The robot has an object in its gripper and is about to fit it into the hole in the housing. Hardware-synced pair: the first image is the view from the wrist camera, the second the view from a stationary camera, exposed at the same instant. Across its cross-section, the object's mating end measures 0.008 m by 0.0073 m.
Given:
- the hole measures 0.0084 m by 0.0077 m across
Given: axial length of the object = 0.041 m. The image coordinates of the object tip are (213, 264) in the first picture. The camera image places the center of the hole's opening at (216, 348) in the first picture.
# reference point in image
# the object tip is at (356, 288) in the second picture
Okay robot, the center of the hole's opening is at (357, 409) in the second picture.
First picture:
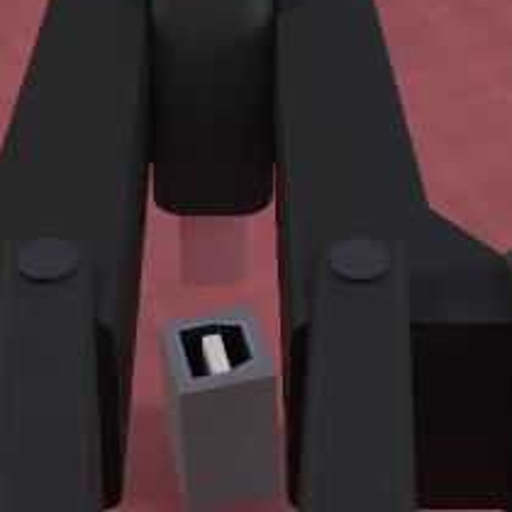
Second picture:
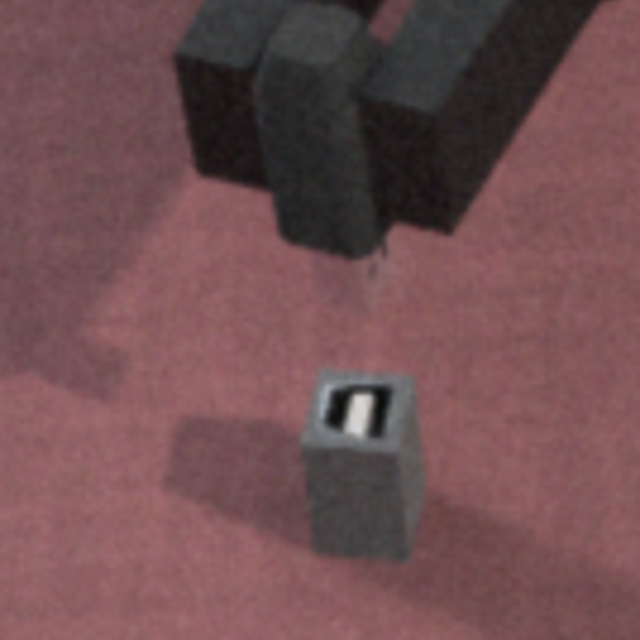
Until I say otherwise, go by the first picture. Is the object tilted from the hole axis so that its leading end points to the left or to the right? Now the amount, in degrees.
left, 2°

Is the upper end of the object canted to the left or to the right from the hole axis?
right

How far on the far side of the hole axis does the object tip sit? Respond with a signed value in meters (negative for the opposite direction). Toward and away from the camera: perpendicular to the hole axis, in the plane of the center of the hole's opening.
-0.0041

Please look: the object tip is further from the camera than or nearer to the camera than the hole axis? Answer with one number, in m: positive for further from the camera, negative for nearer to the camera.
-0.0041

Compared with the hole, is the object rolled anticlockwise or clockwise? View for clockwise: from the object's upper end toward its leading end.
clockwise

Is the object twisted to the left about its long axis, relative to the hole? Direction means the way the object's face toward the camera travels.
yes

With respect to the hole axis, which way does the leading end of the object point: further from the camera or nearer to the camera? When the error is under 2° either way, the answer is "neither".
neither
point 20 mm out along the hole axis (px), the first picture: (208, 218)
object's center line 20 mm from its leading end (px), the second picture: (335, 165)
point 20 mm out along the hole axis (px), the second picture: (343, 292)
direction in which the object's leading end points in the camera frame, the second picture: [0.04, 0.60, 0.80]
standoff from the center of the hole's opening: 0.0166 m
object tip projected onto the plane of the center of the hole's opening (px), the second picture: (367, 385)
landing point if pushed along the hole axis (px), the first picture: (219, 372)
